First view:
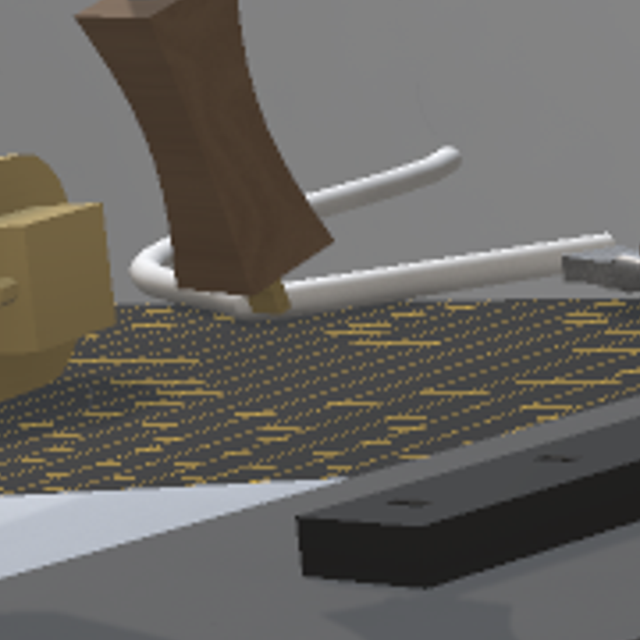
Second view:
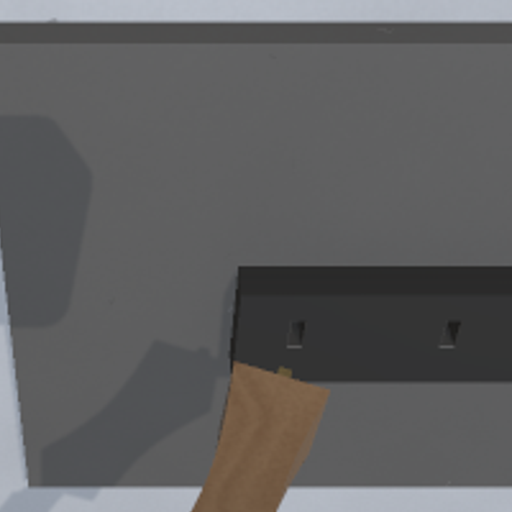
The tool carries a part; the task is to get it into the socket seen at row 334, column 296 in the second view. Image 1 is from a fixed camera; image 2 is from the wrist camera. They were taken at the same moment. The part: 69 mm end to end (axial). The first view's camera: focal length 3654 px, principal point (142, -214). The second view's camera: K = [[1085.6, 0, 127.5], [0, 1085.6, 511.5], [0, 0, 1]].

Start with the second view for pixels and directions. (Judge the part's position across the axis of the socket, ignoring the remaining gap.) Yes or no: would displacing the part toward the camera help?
No
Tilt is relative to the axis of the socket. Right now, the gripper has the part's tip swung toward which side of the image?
Right
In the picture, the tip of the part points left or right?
right
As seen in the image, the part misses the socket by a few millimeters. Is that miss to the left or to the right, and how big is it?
To the left, 3 mm
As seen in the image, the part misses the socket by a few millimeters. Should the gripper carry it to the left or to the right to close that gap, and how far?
To the right, 3 mm
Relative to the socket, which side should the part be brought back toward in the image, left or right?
Right
